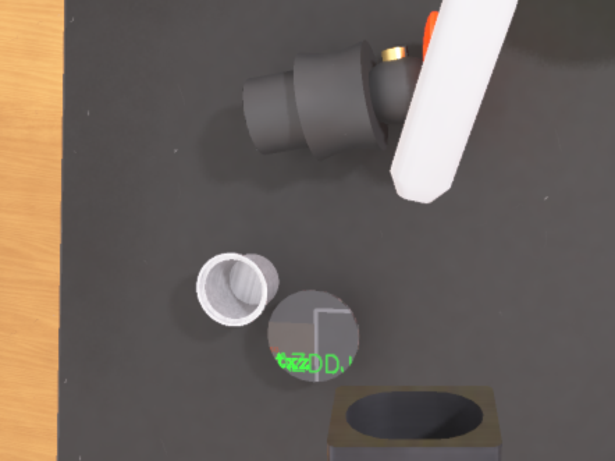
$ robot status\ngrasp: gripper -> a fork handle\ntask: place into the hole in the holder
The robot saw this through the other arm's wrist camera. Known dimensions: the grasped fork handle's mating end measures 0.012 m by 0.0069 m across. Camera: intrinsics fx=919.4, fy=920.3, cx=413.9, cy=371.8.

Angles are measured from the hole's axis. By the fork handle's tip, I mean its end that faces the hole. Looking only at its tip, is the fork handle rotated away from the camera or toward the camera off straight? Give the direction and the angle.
Away from the camera, 17°
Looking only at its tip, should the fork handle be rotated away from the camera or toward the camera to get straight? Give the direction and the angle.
Toward the camera, 17°
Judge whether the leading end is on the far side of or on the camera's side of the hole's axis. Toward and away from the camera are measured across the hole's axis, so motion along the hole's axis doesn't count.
far side
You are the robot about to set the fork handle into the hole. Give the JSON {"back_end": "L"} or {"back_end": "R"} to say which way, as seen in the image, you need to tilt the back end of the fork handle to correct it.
{"back_end": "L"}
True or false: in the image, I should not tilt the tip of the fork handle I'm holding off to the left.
True
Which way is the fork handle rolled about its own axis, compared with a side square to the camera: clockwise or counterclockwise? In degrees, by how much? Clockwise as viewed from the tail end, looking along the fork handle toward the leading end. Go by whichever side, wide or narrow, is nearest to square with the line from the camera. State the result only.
14 deg counterclockwise
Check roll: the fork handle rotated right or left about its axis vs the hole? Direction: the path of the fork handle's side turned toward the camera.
right
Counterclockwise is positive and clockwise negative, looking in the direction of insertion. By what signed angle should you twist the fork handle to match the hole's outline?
-7°
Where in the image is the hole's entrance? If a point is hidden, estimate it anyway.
[414, 414]
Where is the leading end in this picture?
[414, 195]
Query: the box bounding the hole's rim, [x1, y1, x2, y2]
[346, 391, 483, 439]
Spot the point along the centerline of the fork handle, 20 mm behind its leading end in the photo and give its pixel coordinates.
[446, 102]
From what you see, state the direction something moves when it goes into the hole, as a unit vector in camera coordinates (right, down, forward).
[0.00, 0.90, 0.43]
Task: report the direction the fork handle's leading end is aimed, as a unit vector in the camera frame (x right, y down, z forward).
[-0.28, 0.71, 0.65]
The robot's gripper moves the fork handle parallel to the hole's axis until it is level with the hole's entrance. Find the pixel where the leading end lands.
[414, 270]
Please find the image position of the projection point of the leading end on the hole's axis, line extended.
[414, 312]
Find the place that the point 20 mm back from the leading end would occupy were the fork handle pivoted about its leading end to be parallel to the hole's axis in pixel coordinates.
[414, 88]
